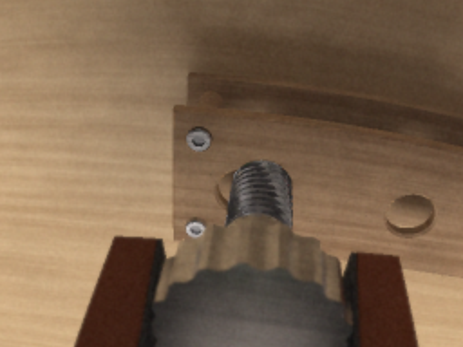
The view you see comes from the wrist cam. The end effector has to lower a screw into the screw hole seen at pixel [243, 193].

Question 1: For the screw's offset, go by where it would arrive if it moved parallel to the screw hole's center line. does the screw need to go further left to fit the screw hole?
yes
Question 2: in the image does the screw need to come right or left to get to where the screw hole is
left
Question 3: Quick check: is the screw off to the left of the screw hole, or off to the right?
It's off to the right.
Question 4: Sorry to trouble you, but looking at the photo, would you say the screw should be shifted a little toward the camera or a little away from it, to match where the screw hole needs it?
away
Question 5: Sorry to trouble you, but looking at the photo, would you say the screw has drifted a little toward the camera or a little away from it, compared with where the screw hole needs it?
toward
